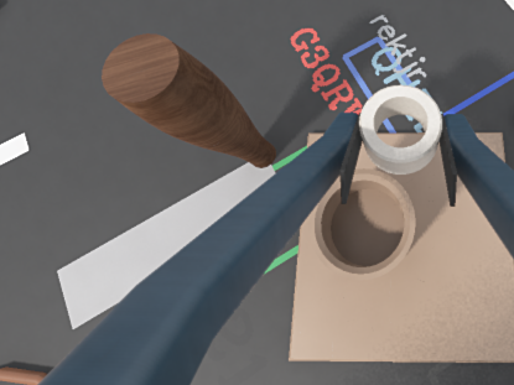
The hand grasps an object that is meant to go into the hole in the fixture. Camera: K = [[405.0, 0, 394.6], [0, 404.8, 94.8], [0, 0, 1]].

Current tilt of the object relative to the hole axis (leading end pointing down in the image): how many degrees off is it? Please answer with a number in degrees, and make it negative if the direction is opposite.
3
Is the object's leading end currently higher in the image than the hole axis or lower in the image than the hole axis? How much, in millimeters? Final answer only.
Higher, 29.8 mm
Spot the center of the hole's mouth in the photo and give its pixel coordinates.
(362, 221)
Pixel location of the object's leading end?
(400, 137)
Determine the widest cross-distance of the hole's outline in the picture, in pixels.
89 px
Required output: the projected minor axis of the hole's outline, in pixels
84 px
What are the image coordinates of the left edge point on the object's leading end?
(363, 137)
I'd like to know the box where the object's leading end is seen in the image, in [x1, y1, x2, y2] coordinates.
[363, 103, 438, 174]
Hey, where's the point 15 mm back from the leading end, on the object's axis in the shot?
(400, 123)
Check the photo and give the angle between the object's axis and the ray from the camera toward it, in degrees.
19°
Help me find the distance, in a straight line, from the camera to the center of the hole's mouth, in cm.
14.9 cm
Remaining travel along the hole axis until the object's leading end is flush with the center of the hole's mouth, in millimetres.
Hard to tell when looking along the axis: about 0 to 5 mm. A side view would help.
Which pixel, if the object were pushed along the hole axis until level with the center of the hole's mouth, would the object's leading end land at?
(401, 139)
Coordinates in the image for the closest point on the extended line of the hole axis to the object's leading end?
(361, 221)
